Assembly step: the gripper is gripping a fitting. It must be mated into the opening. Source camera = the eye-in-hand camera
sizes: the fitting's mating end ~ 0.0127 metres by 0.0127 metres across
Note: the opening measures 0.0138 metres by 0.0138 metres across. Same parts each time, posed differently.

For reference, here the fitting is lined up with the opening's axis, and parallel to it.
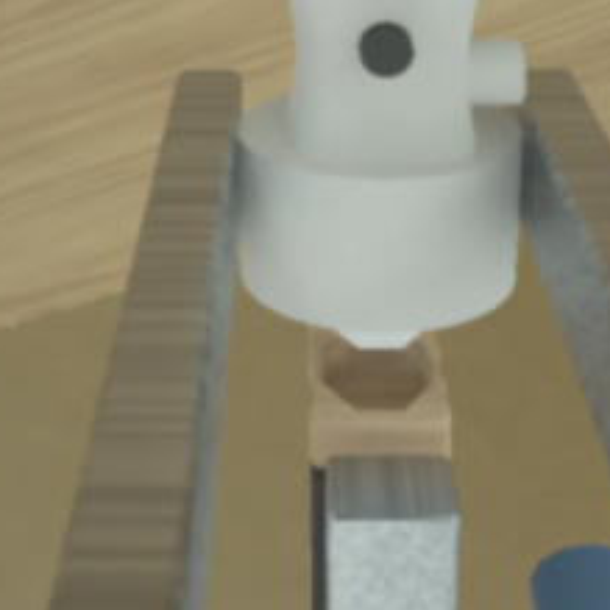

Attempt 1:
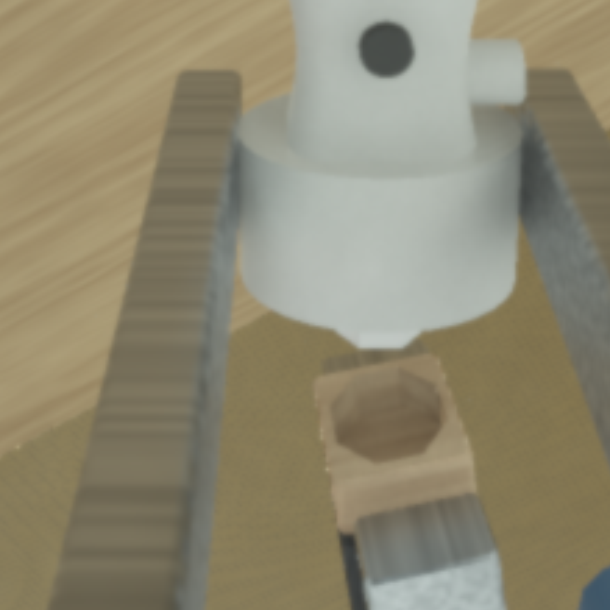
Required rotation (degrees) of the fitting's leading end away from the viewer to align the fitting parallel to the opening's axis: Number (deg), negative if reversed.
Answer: -2.9
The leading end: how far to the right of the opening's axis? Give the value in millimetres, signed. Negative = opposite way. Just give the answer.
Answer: +0.5
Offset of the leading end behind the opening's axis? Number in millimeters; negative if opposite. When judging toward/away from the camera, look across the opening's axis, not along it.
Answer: +4.1
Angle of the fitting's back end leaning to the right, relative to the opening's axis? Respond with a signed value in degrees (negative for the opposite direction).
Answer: +7.7
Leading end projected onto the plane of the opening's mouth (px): [387, 386]

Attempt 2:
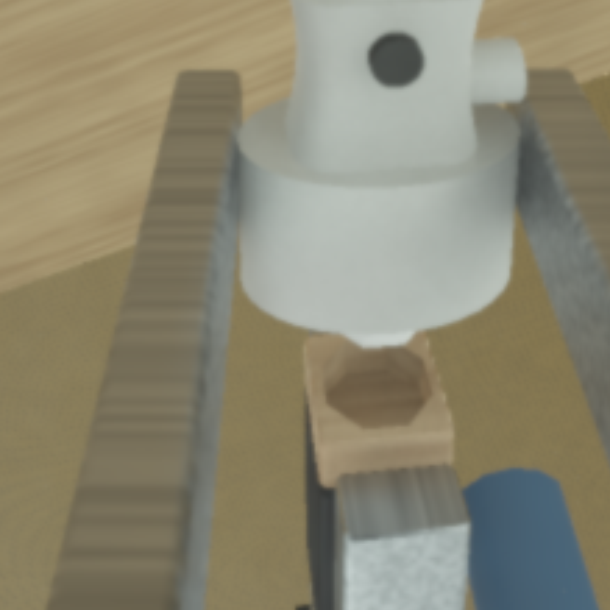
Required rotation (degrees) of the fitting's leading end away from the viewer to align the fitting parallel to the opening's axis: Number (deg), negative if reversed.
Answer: 0.0
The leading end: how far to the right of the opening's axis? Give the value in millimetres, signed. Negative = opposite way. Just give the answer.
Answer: -0.3
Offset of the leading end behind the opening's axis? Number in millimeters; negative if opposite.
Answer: -0.1
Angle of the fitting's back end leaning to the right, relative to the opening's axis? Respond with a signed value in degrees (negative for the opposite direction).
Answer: 0.0
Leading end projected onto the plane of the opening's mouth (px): [373, 380]

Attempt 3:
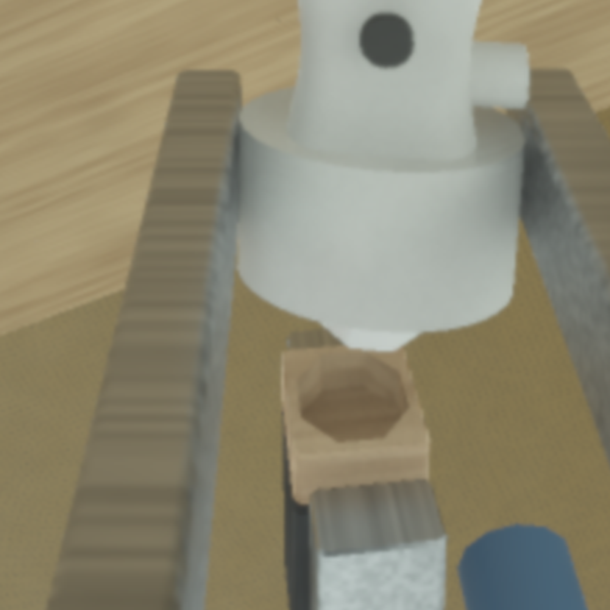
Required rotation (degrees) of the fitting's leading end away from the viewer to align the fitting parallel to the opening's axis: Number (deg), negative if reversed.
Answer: +2.7
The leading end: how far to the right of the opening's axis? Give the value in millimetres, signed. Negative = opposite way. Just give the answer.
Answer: +2.4
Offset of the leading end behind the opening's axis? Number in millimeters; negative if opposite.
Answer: -0.3
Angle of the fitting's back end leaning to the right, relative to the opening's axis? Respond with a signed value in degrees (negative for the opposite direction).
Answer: +2.0
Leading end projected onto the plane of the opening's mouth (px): [369, 397]

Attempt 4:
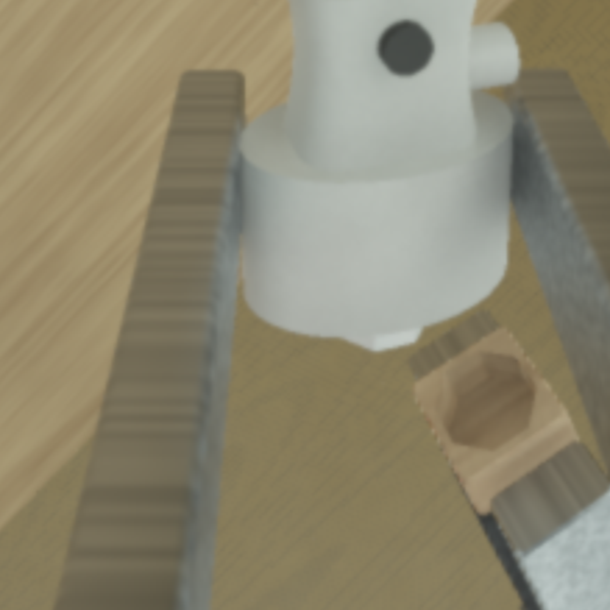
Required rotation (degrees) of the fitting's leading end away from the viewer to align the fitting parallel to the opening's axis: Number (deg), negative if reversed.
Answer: +2.1
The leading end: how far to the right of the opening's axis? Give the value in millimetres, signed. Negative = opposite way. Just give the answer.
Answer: -7.8
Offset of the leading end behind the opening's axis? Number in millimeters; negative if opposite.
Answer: -3.6
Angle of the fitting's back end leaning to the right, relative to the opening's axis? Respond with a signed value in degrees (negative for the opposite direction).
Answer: +22.8
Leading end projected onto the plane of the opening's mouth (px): [447, 448]

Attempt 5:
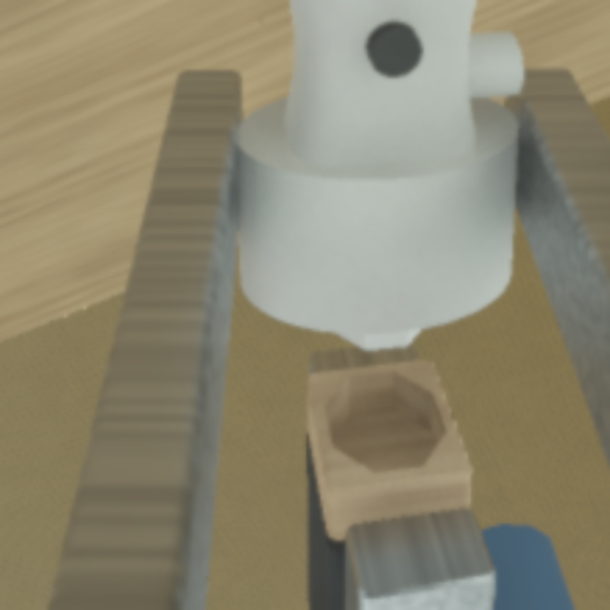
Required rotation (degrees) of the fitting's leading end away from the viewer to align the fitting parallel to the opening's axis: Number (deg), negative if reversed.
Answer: 0.0
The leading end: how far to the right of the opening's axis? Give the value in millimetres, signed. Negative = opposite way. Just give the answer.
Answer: -1.2
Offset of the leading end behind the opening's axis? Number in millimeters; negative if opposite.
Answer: +6.9
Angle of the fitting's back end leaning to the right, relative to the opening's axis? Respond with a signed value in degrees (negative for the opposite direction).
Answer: 0.0
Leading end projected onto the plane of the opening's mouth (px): [375, 372]

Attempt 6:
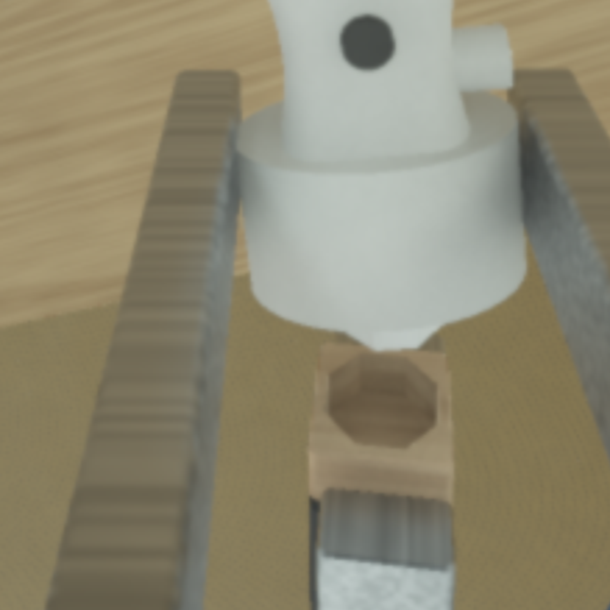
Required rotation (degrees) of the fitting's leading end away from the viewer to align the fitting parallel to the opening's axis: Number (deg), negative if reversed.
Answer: +1.6
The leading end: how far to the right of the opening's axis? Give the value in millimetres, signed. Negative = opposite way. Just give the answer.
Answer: +1.0
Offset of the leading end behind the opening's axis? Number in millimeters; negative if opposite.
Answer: +3.8
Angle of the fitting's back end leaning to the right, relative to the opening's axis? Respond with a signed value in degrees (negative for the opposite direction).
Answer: -5.6
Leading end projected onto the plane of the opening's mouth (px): [390, 373]

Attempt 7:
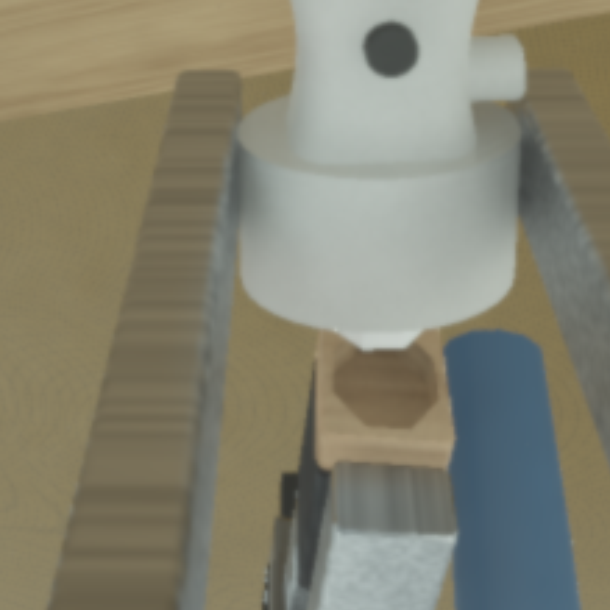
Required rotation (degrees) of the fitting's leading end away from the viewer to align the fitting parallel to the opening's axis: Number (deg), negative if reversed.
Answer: +11.1
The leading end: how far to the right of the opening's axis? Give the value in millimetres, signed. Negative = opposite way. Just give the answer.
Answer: -2.5
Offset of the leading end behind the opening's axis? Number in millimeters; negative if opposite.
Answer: -0.9
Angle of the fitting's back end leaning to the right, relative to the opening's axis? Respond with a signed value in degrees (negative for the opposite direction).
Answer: -8.4
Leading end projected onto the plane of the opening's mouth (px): [364, 375]
